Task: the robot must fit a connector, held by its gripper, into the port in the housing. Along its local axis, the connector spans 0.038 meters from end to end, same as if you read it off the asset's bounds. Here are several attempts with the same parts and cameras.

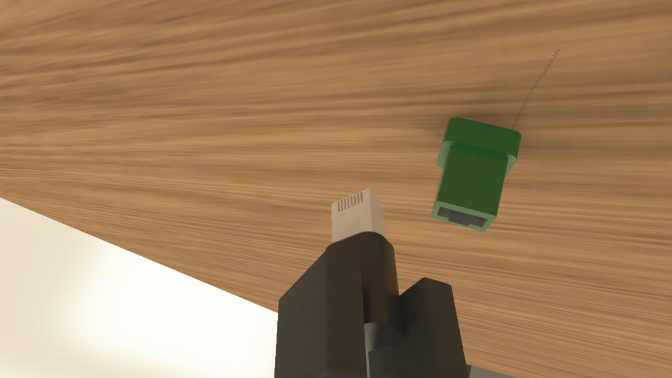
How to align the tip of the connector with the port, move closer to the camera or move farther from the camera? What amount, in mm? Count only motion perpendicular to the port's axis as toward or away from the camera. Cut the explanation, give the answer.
1.4 mm closer
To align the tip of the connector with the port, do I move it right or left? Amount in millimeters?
27.3 mm right
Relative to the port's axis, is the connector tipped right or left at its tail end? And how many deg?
18° right
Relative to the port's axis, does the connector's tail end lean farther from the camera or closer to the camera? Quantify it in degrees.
21° closer
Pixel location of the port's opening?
(461, 217)

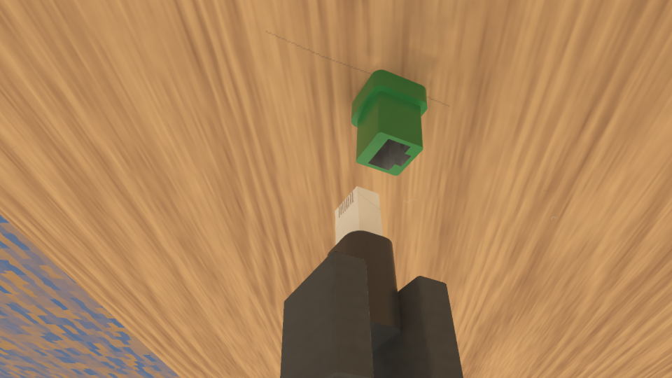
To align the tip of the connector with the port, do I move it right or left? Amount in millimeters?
8.7 mm right
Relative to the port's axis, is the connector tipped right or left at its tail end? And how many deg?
4° right
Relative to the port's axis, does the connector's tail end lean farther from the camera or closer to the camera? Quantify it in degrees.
4° closer
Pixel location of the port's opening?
(388, 155)

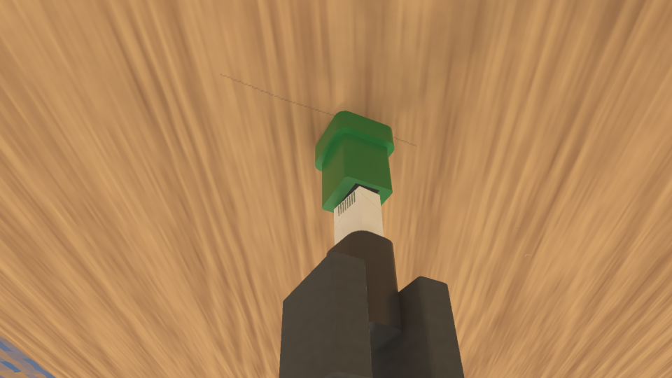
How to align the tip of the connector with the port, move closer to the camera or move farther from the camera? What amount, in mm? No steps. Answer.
0.0 mm
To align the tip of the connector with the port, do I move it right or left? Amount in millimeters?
0.1 mm right
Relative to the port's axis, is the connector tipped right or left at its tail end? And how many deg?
0°
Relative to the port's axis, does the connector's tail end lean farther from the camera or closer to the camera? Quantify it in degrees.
0°
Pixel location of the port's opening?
(356, 200)

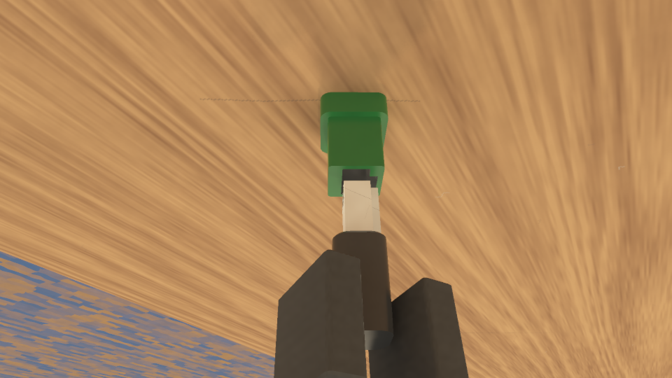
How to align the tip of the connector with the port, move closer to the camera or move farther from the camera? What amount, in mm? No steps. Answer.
0.1 mm farther
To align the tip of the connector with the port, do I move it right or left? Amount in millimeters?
0.0 mm
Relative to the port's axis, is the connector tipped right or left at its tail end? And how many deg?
0°
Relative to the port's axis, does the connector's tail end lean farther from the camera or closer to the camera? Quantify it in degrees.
0°
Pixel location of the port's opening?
(355, 182)

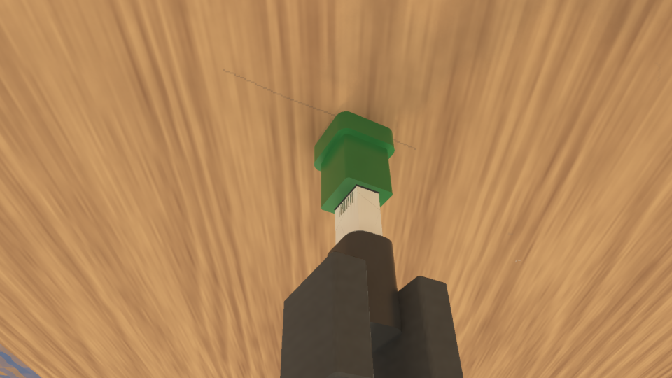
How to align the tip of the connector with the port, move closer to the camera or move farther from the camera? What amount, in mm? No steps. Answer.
0.0 mm
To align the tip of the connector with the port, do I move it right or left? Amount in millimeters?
0.0 mm
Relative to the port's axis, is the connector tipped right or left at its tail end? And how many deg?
0°
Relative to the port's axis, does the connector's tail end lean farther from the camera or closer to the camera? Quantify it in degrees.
0°
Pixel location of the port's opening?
(356, 201)

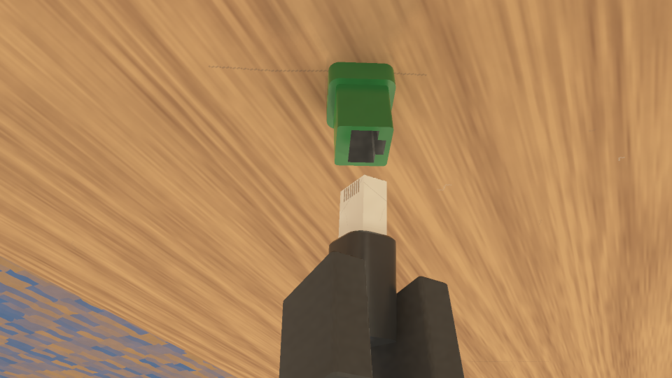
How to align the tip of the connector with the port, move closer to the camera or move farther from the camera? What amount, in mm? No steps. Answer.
3.4 mm closer
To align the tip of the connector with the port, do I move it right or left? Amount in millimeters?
0.7 mm right
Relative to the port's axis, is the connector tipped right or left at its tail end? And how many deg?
5° left
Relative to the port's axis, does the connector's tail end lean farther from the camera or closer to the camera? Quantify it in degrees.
13° farther
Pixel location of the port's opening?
(363, 147)

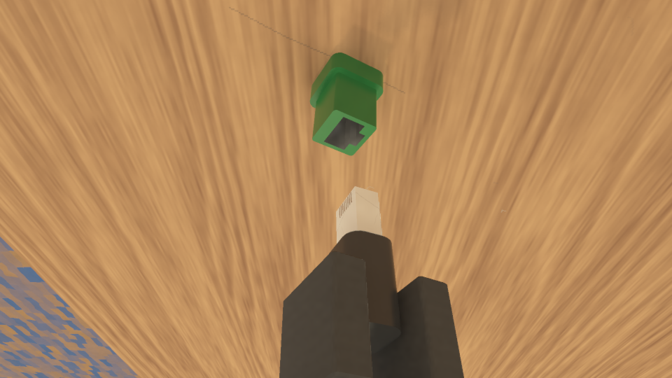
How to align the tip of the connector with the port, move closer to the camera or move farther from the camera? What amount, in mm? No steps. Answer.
0.3 mm closer
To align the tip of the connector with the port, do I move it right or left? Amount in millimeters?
4.4 mm left
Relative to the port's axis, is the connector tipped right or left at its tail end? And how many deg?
4° right
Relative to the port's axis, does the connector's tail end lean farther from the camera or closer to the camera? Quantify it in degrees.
3° closer
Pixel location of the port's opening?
(343, 134)
